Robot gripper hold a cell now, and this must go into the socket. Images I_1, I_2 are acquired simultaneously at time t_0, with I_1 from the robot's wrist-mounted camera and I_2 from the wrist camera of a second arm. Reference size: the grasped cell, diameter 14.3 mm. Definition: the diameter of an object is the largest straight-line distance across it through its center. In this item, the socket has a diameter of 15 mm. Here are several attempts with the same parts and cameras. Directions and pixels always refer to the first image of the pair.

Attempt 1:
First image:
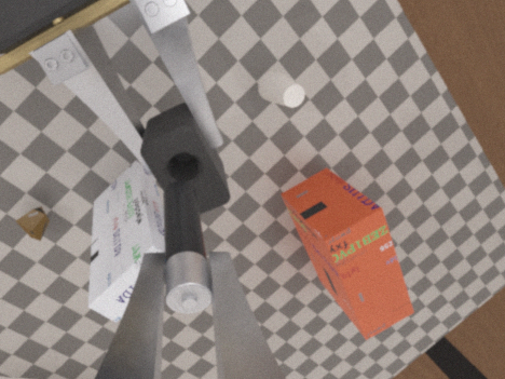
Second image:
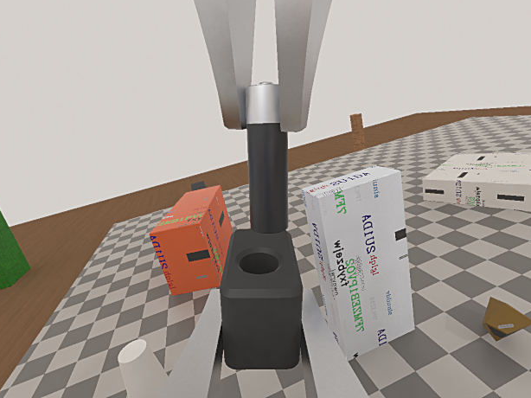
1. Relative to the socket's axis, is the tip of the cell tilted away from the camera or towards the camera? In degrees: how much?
Towards, 5 deg
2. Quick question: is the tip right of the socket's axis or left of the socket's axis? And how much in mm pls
Left, 1.8 mm
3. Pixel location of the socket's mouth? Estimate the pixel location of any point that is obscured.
(183, 169)
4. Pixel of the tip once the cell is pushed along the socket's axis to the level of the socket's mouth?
(179, 179)
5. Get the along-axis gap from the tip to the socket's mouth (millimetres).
11.4 mm

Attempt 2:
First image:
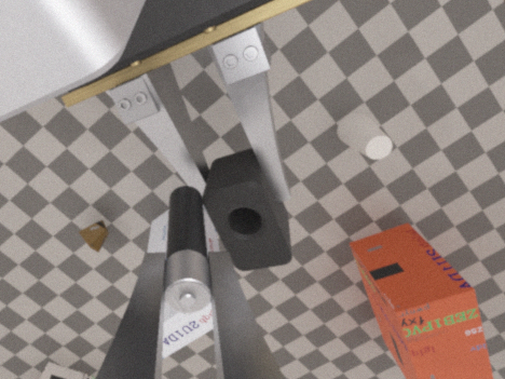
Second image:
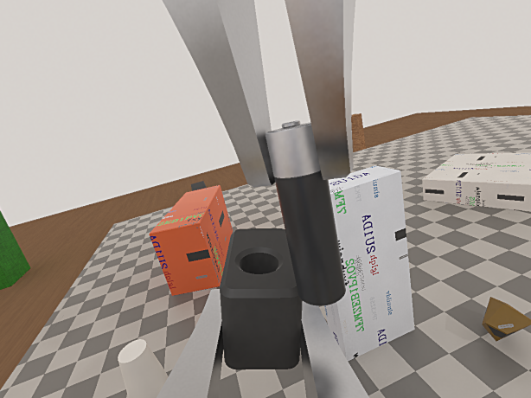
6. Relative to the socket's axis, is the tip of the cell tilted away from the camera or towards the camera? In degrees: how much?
Away, 2 deg
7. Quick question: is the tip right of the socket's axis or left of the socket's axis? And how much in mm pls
Left, 26.9 mm
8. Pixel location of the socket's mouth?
(244, 223)
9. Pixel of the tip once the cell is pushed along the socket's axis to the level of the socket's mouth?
(186, 197)
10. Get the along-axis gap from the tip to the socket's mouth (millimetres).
1.6 mm

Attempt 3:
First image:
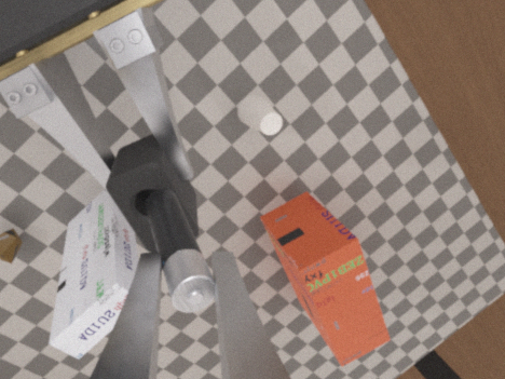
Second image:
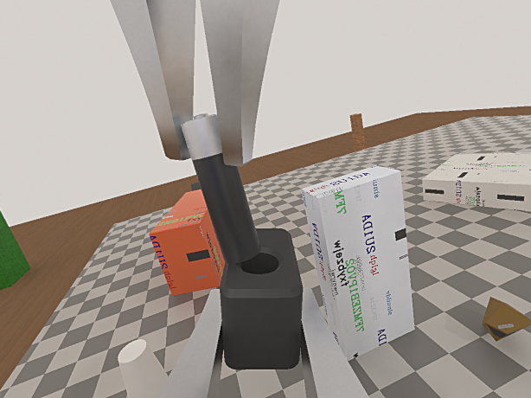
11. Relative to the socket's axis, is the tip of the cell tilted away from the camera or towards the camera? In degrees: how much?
Away, 4 deg
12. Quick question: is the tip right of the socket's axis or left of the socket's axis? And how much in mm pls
Right, 4.7 mm
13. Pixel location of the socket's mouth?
(150, 205)
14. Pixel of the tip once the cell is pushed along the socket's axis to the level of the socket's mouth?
(161, 198)
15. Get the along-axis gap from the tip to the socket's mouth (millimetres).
3.0 mm

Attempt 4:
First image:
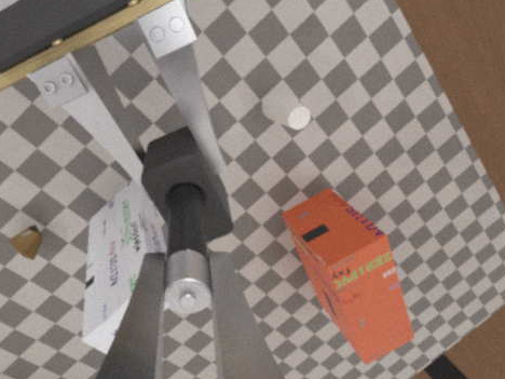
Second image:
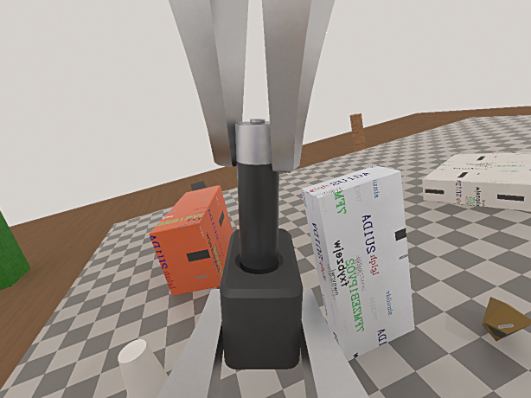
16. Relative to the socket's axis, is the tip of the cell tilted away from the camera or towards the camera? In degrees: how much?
0 deg
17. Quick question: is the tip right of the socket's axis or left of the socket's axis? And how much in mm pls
0.0 mm
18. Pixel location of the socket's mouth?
(185, 198)
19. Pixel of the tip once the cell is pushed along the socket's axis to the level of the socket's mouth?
(185, 198)
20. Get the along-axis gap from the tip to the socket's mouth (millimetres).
0.2 mm

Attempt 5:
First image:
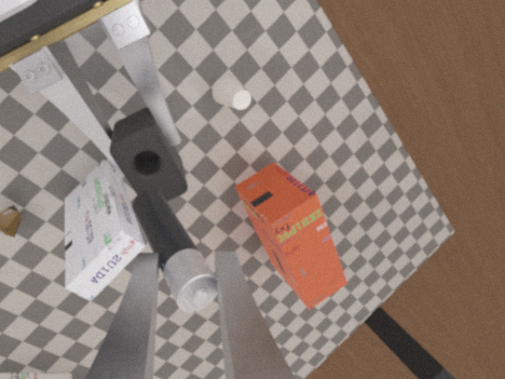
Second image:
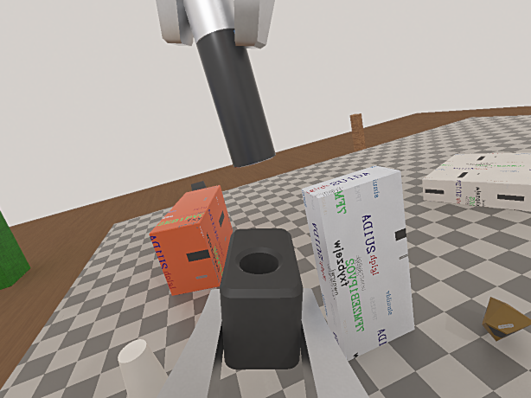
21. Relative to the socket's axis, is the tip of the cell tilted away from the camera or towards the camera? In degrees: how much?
Away, 1 deg
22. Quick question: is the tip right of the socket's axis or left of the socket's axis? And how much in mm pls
Left, 0.1 mm
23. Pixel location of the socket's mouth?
(147, 164)
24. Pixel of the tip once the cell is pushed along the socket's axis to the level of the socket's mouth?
(147, 160)
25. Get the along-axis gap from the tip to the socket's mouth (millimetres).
38.0 mm
